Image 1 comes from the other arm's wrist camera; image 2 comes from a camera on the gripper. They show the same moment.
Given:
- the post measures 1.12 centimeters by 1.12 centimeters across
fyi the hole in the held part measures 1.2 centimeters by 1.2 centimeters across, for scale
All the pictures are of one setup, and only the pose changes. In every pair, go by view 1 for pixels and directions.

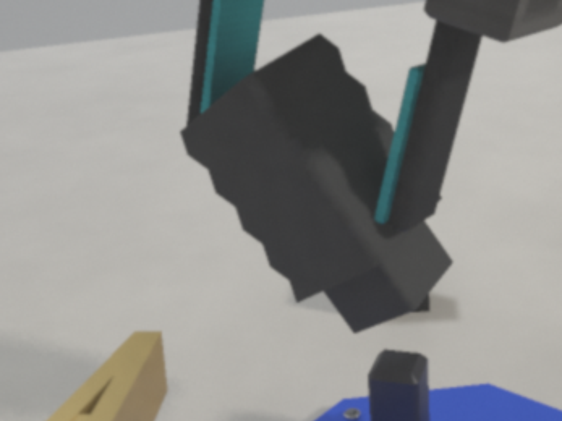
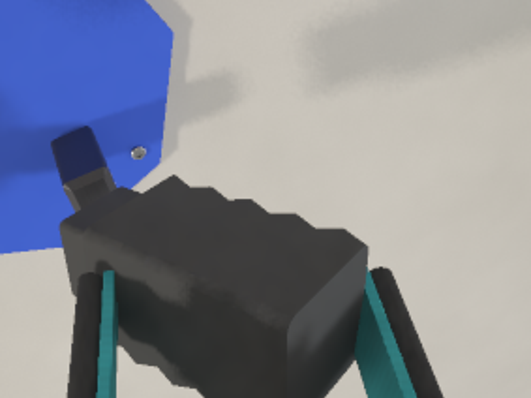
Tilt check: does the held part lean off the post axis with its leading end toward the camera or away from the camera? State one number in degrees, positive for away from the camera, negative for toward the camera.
-11
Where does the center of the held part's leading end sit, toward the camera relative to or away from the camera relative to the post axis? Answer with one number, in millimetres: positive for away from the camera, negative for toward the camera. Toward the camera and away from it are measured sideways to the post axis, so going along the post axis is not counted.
-1.4
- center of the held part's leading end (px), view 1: x=404, y=298
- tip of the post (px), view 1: x=397, y=360
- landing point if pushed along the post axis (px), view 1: x=406, y=363
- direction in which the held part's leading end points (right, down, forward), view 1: [0.57, 0.81, 0.13]

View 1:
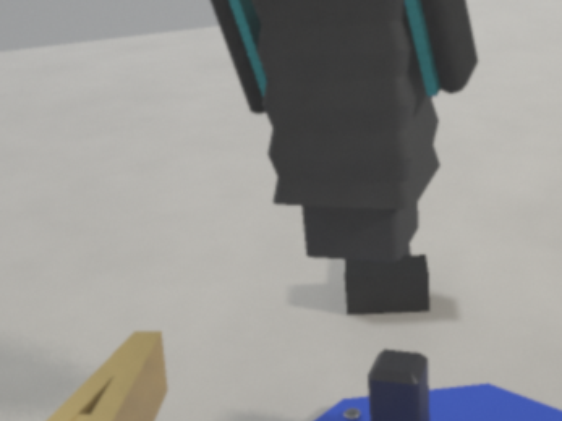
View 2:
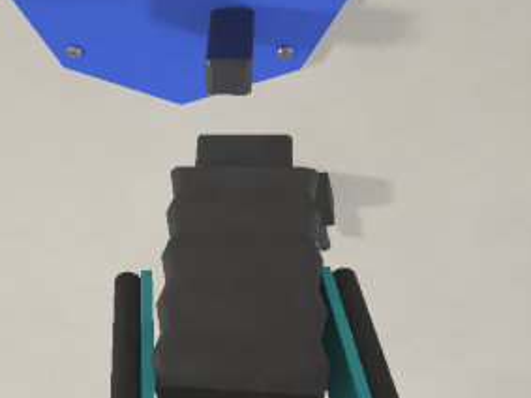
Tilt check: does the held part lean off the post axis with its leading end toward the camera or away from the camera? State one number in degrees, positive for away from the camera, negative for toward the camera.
-2
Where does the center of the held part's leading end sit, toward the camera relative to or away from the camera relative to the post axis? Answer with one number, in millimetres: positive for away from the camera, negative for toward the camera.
-2.3
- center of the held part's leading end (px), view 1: x=364, y=241
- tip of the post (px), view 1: x=397, y=360
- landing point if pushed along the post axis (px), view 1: x=371, y=367
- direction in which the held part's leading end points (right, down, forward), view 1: [0.07, 0.94, 0.35]

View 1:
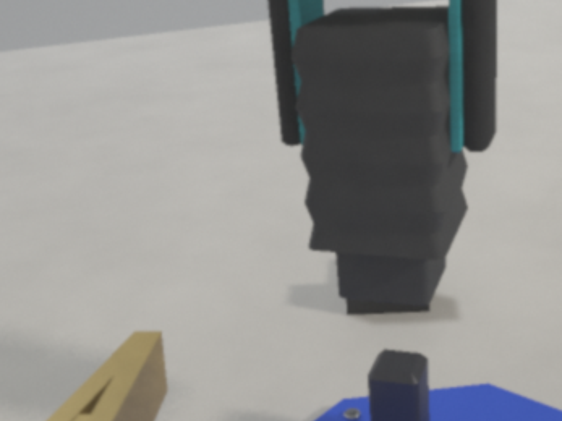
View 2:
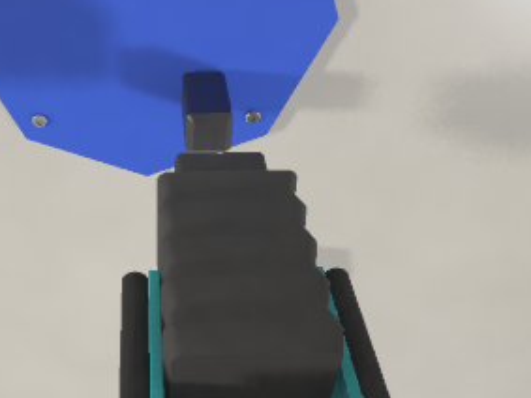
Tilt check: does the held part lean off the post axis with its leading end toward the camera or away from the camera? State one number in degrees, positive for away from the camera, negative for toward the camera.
0
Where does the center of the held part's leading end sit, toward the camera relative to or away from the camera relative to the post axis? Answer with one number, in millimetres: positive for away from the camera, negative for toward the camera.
0.0
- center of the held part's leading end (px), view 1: x=394, y=281
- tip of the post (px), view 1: x=397, y=360
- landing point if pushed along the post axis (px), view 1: x=397, y=360
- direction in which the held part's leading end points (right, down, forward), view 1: [0.06, 0.92, 0.38]

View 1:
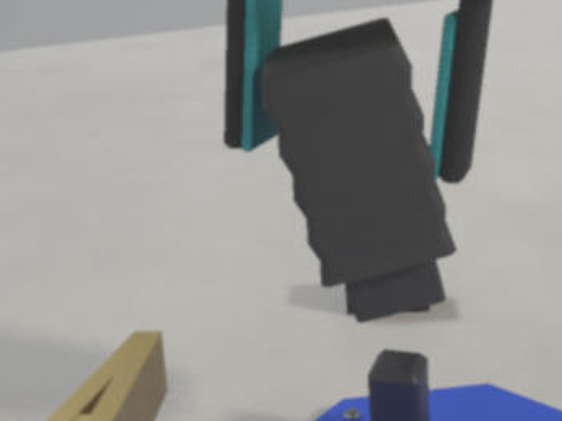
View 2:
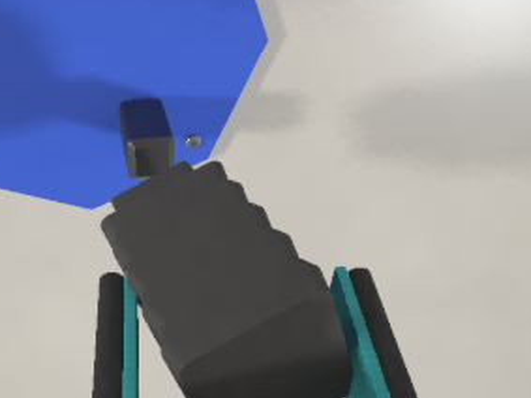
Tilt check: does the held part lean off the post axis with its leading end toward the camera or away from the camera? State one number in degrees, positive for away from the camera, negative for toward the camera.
3
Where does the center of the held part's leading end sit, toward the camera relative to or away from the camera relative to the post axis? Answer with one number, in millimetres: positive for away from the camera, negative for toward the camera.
3.0
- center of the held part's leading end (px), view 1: x=397, y=290
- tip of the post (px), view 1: x=397, y=360
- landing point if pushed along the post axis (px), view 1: x=400, y=352
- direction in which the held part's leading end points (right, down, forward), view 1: [0.26, 0.88, 0.41]

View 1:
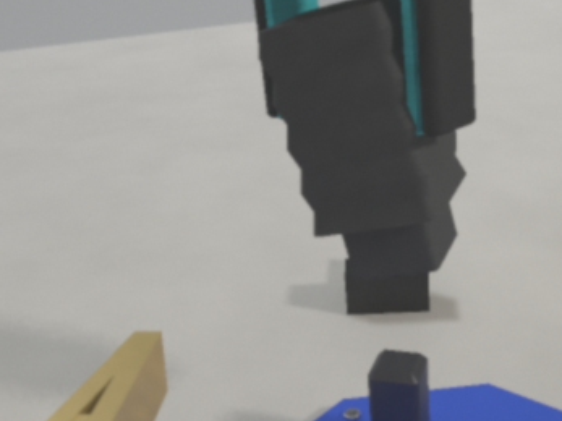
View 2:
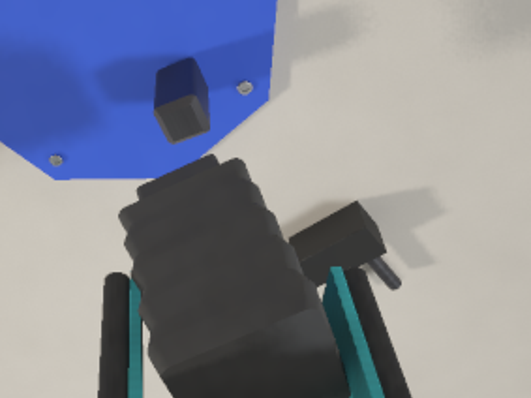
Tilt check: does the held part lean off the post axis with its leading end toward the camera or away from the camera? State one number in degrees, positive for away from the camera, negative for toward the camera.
-3
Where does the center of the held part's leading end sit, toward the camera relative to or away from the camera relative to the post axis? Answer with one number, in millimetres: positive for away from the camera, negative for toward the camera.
6.3
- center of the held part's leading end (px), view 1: x=407, y=257
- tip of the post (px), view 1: x=397, y=360
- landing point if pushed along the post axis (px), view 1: x=410, y=344
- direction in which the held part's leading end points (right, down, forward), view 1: [0.27, 0.91, 0.30]

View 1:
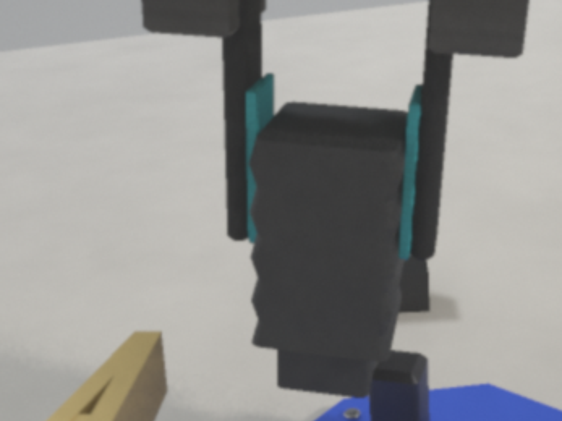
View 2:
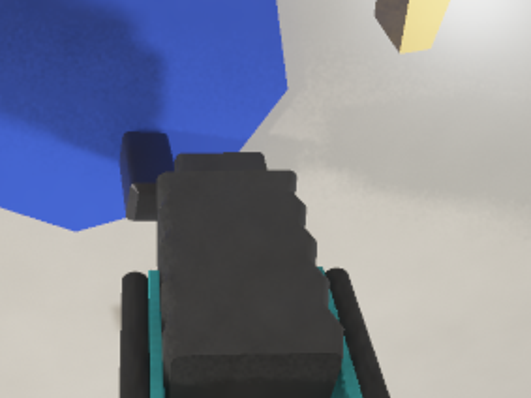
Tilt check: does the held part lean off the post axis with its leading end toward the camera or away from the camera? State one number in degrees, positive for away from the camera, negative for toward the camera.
2
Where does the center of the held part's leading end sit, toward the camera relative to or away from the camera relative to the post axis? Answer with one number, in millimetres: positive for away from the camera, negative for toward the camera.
-3.1
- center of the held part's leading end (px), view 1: x=329, y=368
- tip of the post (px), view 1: x=397, y=360
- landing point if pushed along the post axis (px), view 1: x=329, y=372
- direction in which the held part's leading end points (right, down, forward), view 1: [-0.04, 0.92, 0.40]
